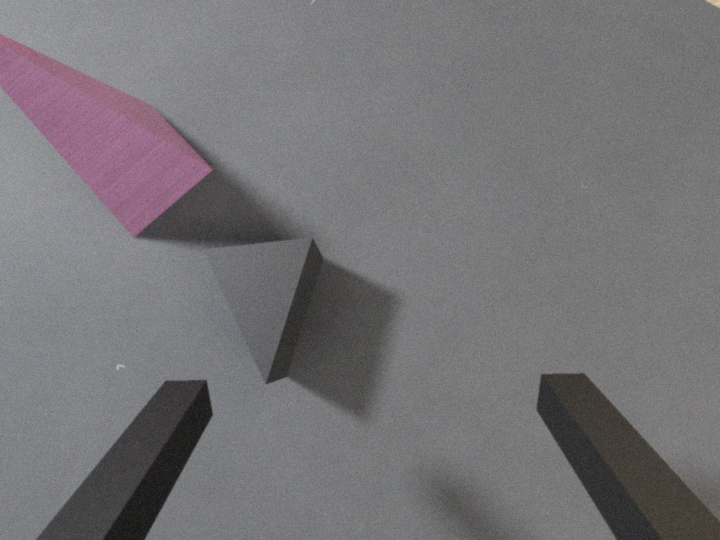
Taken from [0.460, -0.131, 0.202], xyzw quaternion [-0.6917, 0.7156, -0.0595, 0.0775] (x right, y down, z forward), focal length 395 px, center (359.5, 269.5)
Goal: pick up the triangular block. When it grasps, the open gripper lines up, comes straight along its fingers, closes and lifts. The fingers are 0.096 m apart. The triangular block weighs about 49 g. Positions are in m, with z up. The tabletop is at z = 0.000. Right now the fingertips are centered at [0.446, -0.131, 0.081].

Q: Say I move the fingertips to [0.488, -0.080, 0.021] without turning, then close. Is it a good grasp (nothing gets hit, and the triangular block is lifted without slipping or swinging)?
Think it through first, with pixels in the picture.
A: Open fingertips: [159, 292] and [364, 288]
Their height above the table: 0.021 m
Way in: clear.
The fingers overlap it by 0.025 m from their tips.
Width at the pads: 0.037 m
Once gripped, the pads press on it about 20° from head-on.
Weight: about 49 g
Center of mass: [271, 294]
The pads can hold that.
Answer: Yes

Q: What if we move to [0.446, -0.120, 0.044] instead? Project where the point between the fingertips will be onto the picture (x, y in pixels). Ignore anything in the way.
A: [345, 385]

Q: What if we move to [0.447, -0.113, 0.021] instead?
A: [333, 379]
